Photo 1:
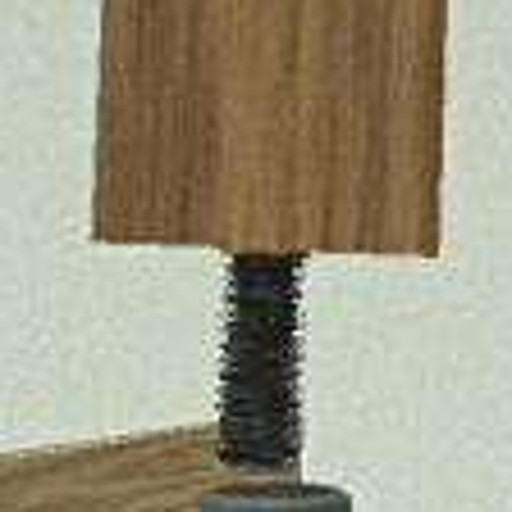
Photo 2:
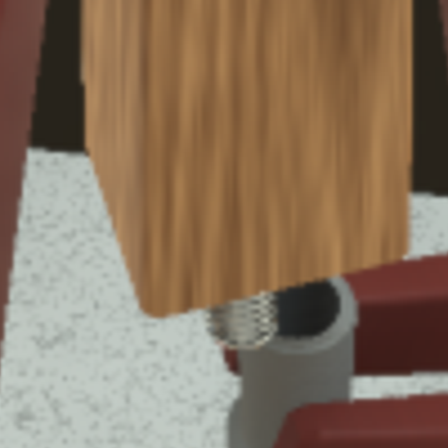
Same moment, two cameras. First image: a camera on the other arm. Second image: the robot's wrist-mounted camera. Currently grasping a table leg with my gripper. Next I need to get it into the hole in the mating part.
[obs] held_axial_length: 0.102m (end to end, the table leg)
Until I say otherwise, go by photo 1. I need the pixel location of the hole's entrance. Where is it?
(274, 490)
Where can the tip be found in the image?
(257, 467)
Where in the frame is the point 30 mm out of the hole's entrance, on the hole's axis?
(274, 107)
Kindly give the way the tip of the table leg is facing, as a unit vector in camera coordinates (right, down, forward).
[-0.04, 0.97, 0.26]
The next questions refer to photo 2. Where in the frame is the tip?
(241, 322)
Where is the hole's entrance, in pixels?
(297, 303)
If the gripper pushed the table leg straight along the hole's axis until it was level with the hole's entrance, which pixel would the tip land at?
(241, 329)
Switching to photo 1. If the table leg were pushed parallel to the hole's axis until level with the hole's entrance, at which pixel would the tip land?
(257, 480)
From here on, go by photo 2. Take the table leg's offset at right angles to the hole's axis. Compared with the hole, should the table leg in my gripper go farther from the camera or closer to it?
It should go farther from the camera.
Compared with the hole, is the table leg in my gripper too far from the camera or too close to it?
It's too close to the camera.
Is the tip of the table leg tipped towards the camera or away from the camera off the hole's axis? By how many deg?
3° towards
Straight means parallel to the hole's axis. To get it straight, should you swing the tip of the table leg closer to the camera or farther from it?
farther
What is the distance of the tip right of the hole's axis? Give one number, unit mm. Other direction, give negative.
-5.9
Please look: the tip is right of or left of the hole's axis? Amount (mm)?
5.9 mm left
